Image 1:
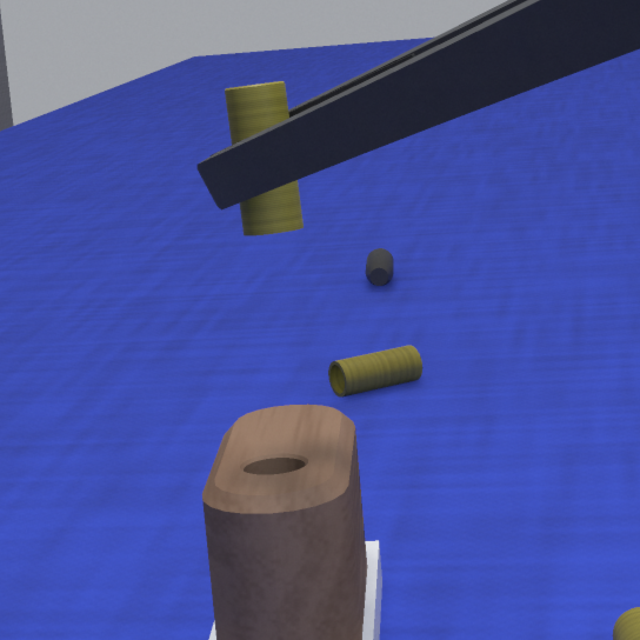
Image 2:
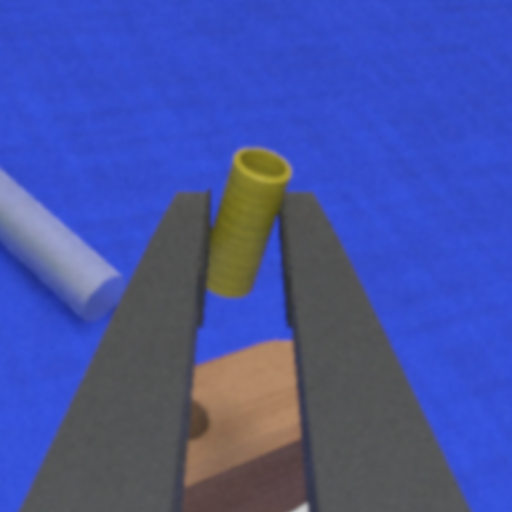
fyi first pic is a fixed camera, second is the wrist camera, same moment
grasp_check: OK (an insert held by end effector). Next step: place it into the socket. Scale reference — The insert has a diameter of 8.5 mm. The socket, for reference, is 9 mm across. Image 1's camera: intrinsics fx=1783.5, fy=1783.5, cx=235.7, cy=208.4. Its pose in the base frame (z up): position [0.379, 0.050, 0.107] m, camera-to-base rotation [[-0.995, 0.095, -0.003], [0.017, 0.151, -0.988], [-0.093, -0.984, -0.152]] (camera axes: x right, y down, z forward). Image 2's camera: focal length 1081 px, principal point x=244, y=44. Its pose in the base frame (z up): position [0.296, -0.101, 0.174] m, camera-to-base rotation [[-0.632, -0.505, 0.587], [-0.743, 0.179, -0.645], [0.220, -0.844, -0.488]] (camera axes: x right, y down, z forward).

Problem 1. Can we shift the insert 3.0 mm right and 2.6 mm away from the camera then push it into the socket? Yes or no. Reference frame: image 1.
No. That move goes the wrong way. Tilt the insert's tail end 2 deg right and 5 deg towards the camera, pivoting on its leading end. Shift the insert 3.0 mm left and 2.6 mm away from the camera. Then push it straight in.
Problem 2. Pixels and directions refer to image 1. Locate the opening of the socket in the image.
x=274, y=464
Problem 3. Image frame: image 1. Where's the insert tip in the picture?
x=273, y=231
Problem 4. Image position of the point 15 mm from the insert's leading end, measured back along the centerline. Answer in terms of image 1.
x=259, y=124
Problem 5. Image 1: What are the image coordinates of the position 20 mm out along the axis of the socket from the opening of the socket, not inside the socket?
x=261, y=328
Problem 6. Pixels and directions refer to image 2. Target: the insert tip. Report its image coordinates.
x=225, y=279
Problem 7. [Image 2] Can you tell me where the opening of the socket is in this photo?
x=183, y=416
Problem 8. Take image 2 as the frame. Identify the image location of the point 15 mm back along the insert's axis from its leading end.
x=252, y=196
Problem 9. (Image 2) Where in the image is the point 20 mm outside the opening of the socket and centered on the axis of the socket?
x=207, y=329
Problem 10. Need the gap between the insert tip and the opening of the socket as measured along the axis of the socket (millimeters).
34.3
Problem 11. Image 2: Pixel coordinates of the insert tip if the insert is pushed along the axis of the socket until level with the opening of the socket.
x=181, y=435
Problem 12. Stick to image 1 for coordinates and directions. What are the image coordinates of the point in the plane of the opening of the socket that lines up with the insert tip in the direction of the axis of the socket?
x=295, y=467
